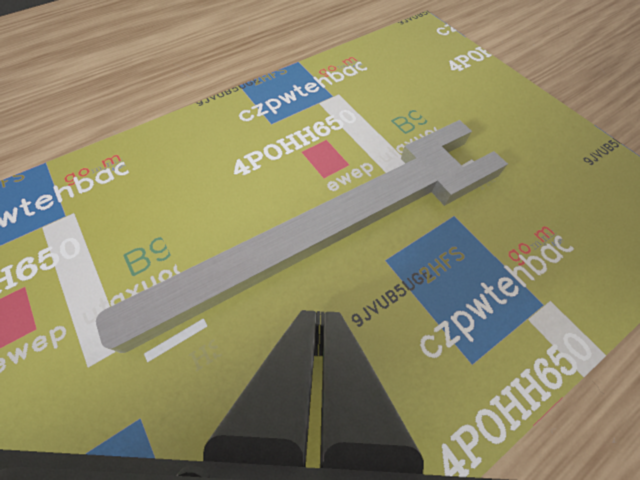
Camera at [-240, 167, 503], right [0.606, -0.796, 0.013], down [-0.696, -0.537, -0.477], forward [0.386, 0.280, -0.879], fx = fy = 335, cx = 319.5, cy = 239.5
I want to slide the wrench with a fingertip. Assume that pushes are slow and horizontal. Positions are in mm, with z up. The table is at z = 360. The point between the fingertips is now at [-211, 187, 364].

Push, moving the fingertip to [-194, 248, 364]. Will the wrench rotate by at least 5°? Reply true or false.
true

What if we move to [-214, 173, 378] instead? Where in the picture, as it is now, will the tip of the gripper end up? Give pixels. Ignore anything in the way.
[345, 344]
